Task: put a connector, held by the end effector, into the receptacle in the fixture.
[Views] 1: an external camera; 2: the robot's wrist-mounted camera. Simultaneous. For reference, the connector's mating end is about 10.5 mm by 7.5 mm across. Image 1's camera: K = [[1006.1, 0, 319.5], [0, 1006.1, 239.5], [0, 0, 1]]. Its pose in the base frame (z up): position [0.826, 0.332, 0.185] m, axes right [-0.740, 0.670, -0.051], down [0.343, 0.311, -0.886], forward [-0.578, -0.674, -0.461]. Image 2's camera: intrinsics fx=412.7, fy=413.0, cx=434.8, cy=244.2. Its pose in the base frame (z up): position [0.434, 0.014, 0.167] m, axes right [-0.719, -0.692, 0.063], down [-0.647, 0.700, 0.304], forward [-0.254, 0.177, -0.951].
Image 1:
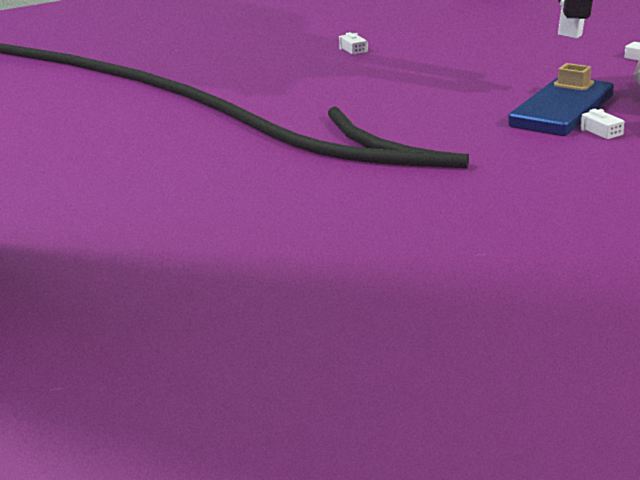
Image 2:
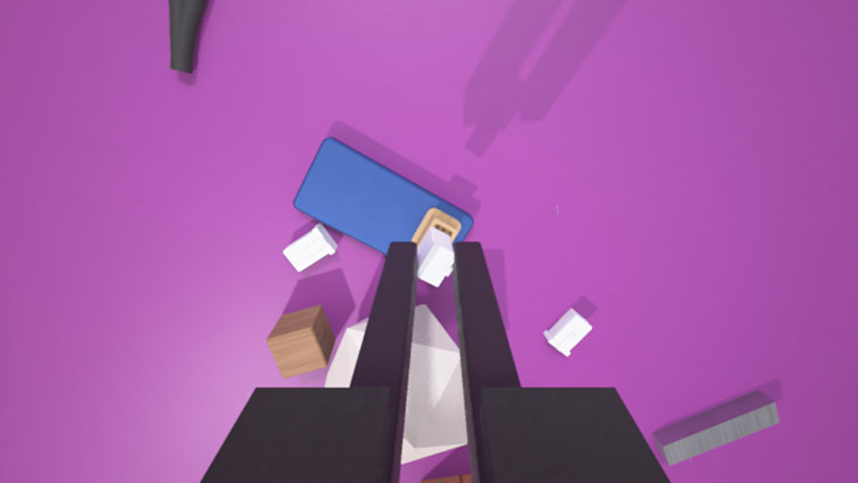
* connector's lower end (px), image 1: (569, 35)
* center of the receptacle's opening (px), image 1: (574, 67)
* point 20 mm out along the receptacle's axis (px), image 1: (577, 30)
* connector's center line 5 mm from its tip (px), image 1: (571, 25)
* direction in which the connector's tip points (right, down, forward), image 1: [-0.03, 0.88, 0.47]
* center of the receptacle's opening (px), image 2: (437, 239)
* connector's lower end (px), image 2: (432, 243)
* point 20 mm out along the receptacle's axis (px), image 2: (441, 257)
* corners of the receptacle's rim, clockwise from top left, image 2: (435, 222), (453, 232), (439, 256), (421, 246)
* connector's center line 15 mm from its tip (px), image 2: (435, 262)
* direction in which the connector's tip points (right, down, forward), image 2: [-0.06, -0.38, 0.92]
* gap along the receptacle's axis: 1.83 cm
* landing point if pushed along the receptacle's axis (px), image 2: (430, 229)
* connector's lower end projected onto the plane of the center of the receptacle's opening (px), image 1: (567, 69)
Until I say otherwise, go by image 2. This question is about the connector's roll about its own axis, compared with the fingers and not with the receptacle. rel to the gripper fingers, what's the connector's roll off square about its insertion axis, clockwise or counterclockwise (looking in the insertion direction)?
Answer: clockwise
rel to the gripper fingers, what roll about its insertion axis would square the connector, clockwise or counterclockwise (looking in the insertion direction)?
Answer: counterclockwise
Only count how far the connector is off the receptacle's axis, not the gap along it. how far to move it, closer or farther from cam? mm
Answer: farther, 4.7 mm
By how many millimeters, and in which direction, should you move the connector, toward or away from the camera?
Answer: 4.7 mm away from the camera
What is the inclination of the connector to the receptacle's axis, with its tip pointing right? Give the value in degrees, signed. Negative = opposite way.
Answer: +0.9
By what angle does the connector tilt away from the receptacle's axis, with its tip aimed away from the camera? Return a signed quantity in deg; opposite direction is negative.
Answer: -4.5
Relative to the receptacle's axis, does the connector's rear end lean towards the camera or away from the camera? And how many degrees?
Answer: away, 4.5°
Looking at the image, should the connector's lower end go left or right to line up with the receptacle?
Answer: right
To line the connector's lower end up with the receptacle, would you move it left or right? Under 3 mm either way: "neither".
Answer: neither
